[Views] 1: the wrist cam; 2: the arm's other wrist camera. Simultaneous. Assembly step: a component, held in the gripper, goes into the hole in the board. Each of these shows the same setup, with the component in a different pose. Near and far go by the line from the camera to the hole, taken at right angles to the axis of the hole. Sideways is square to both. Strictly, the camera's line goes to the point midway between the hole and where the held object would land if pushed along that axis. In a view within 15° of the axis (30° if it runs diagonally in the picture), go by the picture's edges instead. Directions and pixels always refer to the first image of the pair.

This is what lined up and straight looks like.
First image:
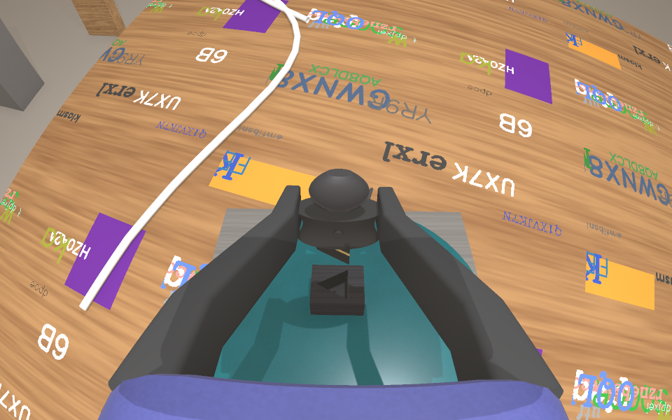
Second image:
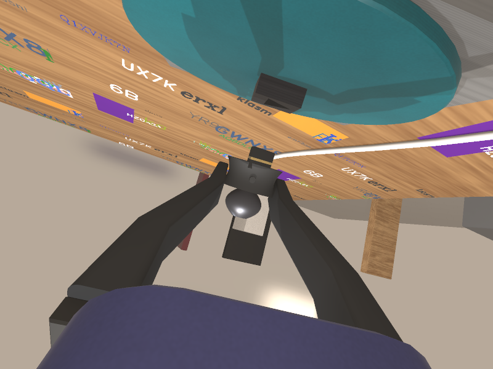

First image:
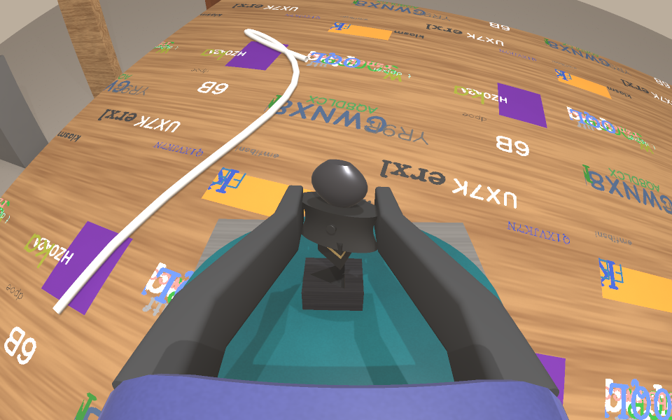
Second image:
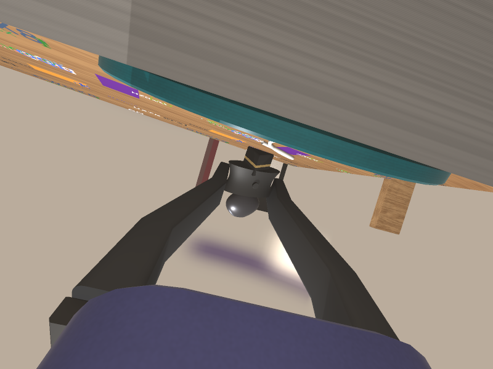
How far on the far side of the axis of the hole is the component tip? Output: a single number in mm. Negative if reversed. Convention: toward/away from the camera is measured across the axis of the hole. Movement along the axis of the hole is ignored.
0.1
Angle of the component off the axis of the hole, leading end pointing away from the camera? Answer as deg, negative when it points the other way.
0
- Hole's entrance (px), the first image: (333, 274)
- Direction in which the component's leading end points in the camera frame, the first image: [-0.01, 0.85, 0.53]

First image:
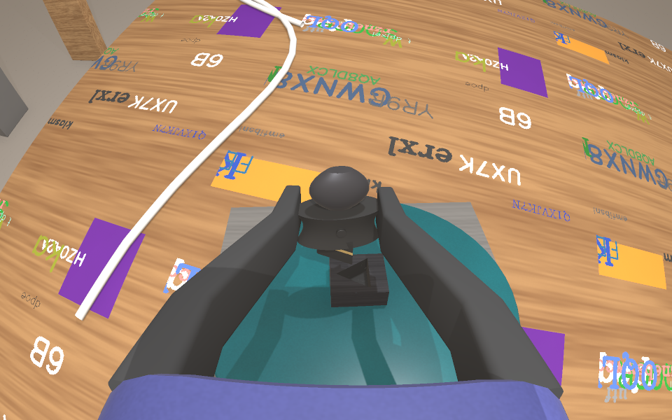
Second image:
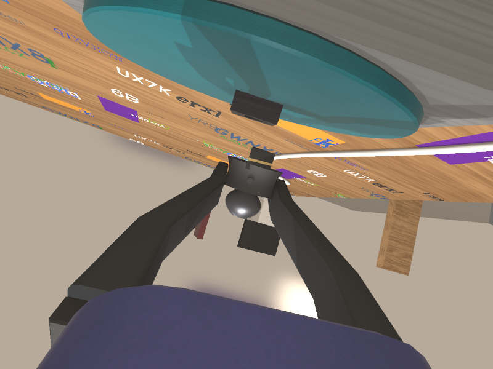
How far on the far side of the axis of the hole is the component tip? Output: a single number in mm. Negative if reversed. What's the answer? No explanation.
-1.2
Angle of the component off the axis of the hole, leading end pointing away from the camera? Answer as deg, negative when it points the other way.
0
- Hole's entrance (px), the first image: (358, 272)
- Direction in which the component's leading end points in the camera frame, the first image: [0.00, 0.75, 0.66]

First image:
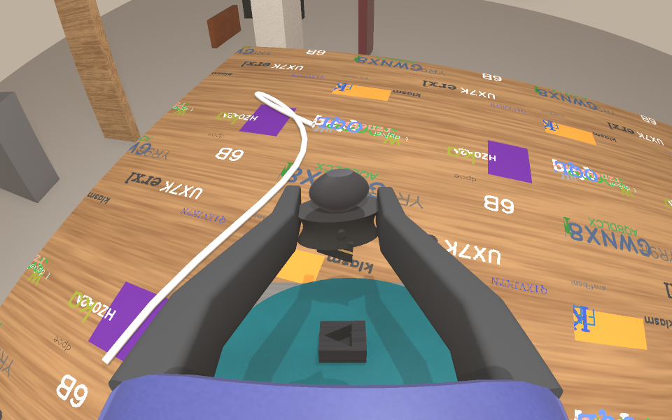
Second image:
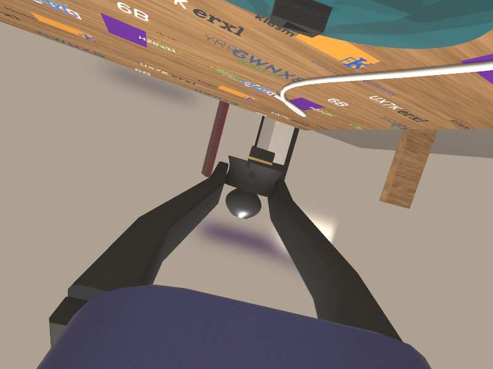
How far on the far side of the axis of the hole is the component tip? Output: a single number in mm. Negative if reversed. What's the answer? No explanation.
-10.0
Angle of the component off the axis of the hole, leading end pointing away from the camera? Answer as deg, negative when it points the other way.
17
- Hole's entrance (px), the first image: (342, 335)
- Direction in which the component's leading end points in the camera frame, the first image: [-0.01, 0.71, 0.71]

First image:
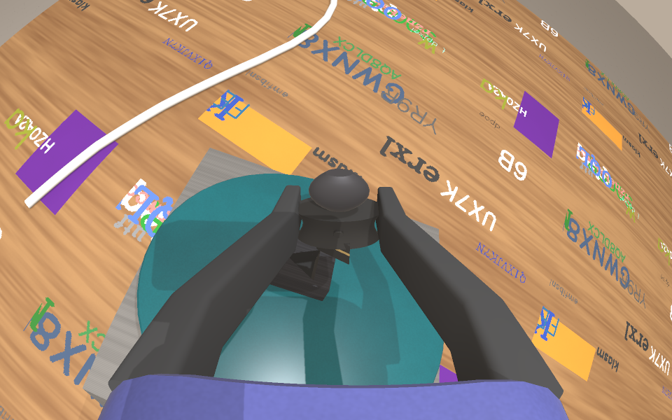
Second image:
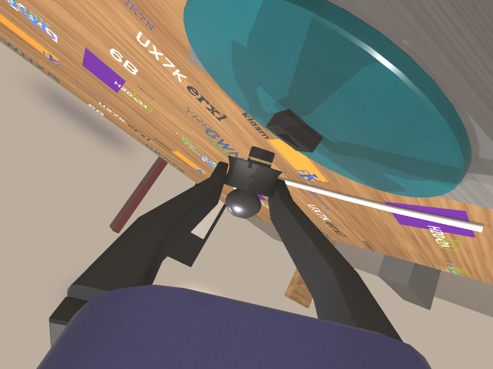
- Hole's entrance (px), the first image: (306, 261)
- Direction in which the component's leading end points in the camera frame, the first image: [-0.01, 0.71, 0.71]
